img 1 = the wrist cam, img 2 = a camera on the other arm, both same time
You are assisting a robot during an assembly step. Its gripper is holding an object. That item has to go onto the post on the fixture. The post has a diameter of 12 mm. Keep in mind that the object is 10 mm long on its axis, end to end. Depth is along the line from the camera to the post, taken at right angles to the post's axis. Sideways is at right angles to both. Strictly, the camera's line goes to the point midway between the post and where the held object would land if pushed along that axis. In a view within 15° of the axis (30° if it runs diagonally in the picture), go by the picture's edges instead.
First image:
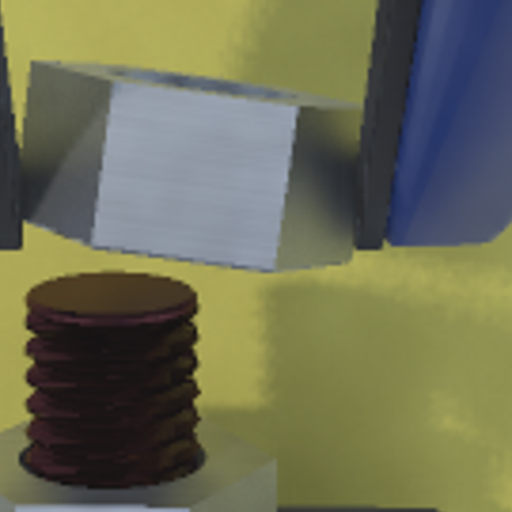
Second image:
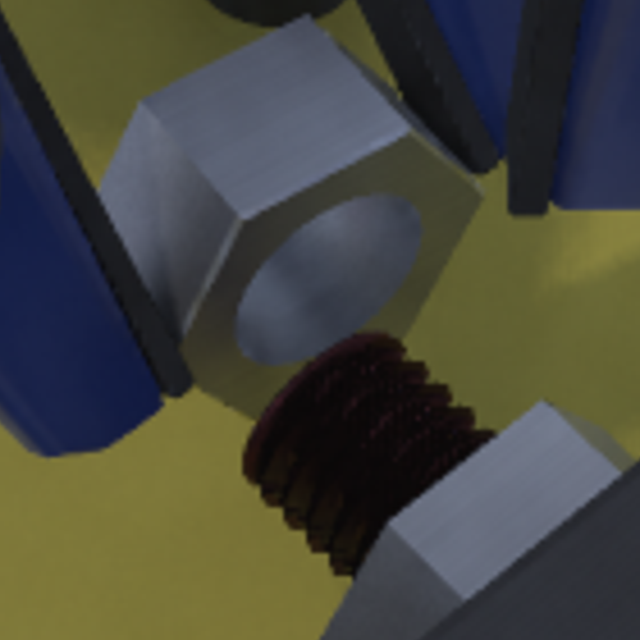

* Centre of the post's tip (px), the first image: [111, 292]
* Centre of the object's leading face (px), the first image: [181, 241]
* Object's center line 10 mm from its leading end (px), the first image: [203, 87]
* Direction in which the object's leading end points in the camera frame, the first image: [-0.14, 0.98, 0.15]
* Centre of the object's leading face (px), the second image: [329, 280]
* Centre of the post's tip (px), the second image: [315, 404]
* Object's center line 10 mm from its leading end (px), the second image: [233, 168]
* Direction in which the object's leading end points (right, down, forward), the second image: [0.54, 0.65, -0.53]
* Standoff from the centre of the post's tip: 4.2 mm
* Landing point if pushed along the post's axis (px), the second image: [379, 329]
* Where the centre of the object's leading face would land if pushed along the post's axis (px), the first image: [181, 304]
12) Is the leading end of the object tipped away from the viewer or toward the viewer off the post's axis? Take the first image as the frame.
Toward
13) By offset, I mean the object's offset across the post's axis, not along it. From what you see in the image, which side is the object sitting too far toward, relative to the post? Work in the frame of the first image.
The right
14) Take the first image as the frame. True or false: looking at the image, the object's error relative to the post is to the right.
True
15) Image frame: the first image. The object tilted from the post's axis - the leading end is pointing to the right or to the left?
Left
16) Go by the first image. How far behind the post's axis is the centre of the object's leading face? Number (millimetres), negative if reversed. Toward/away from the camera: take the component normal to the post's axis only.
-3.2
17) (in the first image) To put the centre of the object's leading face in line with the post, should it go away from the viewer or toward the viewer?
Away
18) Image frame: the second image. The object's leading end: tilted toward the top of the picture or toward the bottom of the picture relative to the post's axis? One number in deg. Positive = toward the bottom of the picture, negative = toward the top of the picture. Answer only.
5
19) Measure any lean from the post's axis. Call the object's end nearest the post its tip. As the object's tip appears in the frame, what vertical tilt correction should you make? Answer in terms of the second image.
Tip tilted up
